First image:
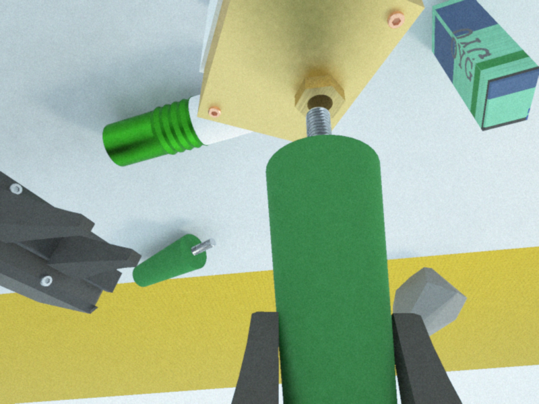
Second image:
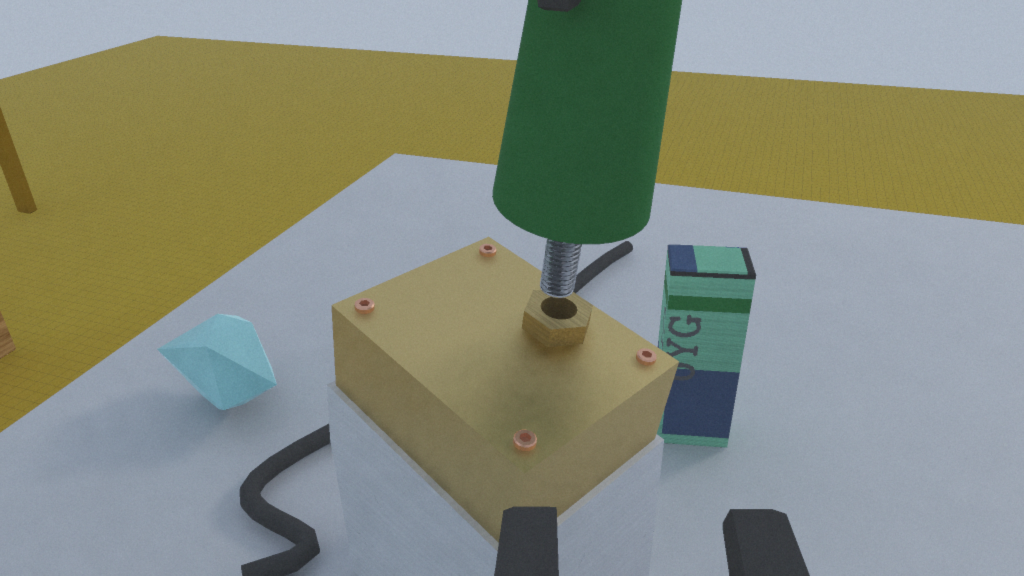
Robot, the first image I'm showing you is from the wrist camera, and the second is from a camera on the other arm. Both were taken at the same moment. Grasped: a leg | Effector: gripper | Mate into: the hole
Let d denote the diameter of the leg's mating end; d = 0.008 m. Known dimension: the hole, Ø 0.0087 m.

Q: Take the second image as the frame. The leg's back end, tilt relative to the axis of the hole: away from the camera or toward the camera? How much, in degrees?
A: 0 deg
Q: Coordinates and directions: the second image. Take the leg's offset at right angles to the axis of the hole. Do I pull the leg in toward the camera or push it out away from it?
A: Push it out away from the camera, 1 mm.
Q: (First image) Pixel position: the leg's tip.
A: x=317, y=115
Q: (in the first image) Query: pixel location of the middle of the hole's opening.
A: x=319, y=104
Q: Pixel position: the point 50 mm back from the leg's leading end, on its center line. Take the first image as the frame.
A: x=328, y=257
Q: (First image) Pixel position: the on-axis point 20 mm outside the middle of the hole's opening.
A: x=323, y=150
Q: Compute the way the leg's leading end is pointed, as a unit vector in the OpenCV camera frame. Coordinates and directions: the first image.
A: [0.01, -0.85, 0.52]
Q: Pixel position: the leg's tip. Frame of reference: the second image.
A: x=556, y=288
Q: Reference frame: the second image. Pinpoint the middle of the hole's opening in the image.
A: x=558, y=307
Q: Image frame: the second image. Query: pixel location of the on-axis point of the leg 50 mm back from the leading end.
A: x=592, y=76
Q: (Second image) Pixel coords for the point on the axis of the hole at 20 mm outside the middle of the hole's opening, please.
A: x=571, y=235
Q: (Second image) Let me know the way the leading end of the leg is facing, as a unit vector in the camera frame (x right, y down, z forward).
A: [-0.10, 0.80, 0.59]
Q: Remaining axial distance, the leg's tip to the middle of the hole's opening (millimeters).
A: 6 mm
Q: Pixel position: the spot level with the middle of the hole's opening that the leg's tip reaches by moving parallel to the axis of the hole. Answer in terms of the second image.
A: x=553, y=308
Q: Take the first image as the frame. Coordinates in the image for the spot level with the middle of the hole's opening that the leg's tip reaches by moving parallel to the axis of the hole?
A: x=316, y=101
